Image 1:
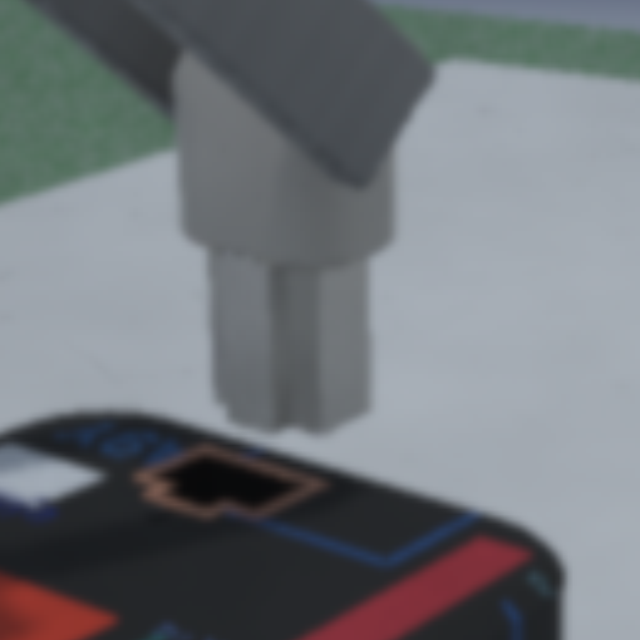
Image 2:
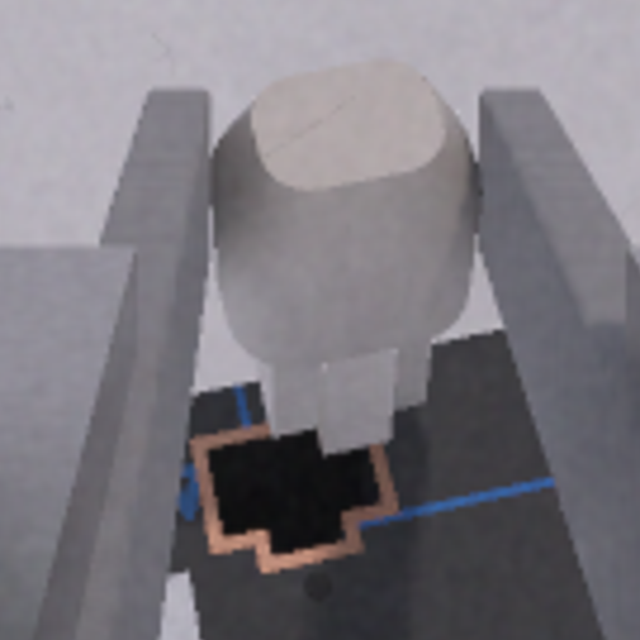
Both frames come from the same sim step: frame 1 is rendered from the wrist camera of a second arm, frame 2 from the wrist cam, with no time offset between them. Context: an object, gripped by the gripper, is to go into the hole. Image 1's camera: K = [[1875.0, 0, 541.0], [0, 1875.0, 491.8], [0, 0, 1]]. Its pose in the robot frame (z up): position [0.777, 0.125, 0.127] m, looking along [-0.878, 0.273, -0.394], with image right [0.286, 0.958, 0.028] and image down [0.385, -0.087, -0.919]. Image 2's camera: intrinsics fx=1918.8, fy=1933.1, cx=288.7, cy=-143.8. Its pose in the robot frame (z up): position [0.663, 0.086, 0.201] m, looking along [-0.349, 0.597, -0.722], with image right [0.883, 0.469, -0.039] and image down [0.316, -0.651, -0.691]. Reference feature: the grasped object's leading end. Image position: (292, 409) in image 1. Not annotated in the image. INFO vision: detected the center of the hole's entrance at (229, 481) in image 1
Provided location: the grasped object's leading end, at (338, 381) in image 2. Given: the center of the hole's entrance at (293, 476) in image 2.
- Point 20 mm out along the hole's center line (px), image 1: (219, 255)
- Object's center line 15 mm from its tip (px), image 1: (287, 238)
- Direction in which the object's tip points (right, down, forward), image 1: [-0.03, 0.90, 0.43]
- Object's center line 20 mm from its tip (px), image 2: (343, 240)
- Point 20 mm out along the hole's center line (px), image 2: (282, 340)
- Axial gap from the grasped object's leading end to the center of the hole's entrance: 6.6 mm
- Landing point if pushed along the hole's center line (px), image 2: (340, 423)
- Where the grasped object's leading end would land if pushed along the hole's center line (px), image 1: (294, 481)
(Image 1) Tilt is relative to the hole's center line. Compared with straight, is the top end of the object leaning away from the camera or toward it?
Toward
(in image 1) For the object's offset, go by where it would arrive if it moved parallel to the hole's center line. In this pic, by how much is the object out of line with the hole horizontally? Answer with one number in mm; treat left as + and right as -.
-5.5 mm
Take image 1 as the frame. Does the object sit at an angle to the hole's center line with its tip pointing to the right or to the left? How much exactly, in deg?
0°
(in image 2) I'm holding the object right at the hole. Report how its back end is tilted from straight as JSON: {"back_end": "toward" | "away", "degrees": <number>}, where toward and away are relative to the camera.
{"back_end": "toward", "degrees": 2}
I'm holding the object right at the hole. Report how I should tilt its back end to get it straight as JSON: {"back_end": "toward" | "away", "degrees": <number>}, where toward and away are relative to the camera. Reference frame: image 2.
{"back_end": "away", "degrees": 2}
